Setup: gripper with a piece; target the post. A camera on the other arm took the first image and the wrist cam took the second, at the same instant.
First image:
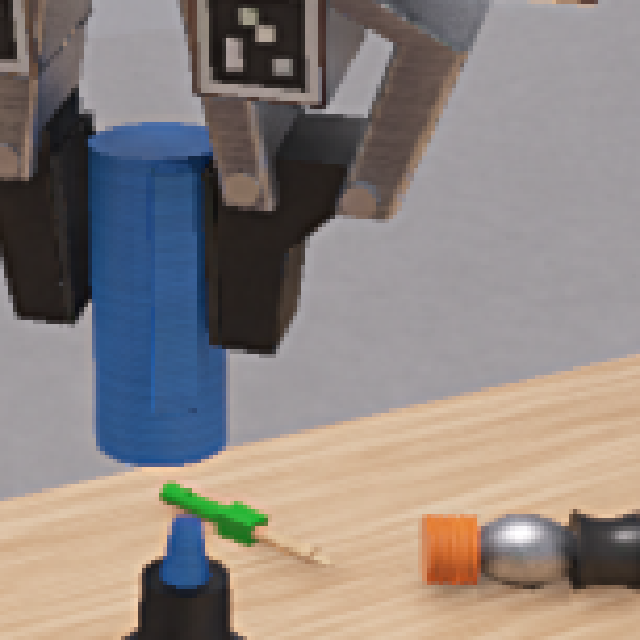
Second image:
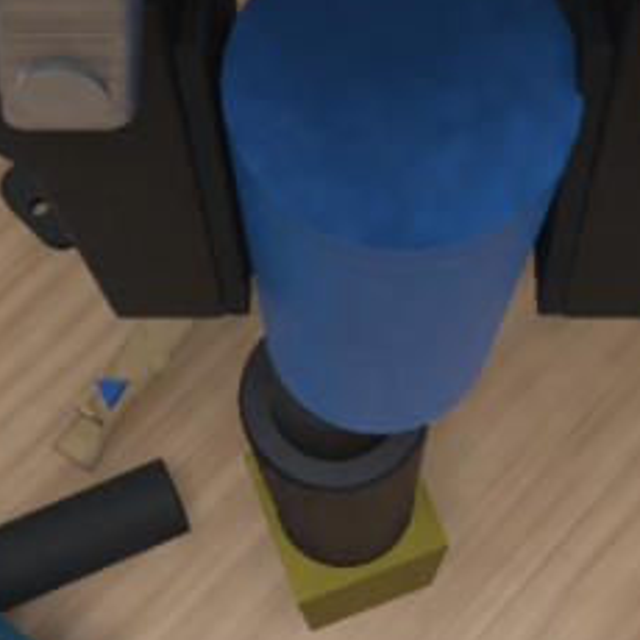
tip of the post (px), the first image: (186, 522)
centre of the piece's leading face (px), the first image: (161, 440)
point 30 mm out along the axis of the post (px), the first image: (188, 328)
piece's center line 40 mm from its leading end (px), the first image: (158, 172)
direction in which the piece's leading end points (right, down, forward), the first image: [0.02, 0.94, 0.35]
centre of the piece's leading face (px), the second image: (378, 322)
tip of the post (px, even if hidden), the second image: (330, 339)
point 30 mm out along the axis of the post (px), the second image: (319, 222)
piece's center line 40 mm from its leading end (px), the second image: (399, 117)
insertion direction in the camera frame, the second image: [-0.02, 0.31, 0.95]
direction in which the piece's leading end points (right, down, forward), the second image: [-0.04, 0.31, 0.95]
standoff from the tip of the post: 11 mm
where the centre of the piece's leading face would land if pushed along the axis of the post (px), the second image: (377, 358)
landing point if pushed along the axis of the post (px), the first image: (161, 512)

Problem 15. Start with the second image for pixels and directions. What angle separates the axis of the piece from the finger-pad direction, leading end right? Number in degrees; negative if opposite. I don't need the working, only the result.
-2

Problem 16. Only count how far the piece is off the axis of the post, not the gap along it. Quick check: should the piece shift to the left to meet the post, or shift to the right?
It should shift to the left.

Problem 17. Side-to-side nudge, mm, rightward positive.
-4 mm

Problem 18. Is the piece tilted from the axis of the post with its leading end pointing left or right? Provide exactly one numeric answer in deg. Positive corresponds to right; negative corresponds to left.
-1

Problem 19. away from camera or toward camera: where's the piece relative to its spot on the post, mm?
toward camera, 2 mm

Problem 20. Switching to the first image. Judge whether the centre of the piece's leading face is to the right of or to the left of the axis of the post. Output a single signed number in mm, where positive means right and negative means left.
-4

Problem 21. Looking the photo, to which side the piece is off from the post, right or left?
Left
